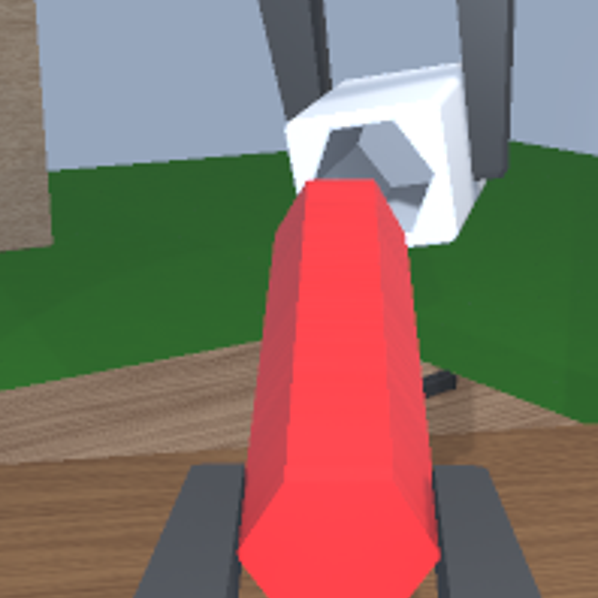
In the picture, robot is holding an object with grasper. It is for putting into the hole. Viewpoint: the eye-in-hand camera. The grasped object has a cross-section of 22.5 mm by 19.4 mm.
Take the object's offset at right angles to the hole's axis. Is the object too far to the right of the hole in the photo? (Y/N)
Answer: N
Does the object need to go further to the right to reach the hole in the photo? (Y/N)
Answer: Y
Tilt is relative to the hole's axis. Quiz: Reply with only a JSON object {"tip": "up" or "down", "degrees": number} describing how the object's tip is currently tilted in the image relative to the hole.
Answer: {"tip": "up", "degrees": 5}
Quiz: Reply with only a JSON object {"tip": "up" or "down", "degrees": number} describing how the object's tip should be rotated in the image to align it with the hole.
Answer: {"tip": "down", "degrees": 5}
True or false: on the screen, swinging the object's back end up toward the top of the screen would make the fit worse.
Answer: False
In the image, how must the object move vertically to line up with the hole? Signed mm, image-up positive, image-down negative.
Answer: +5 mm
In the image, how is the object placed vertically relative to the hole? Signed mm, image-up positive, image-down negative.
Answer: -5 mm
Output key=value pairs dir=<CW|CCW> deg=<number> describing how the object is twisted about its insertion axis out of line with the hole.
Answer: dir=CW deg=12
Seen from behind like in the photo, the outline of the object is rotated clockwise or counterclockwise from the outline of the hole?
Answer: clockwise
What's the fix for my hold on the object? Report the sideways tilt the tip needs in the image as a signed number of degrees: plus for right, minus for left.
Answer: 14°
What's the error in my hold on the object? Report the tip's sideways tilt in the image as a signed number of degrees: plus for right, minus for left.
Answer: -14°
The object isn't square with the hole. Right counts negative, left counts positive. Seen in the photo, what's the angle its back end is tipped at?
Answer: -14°
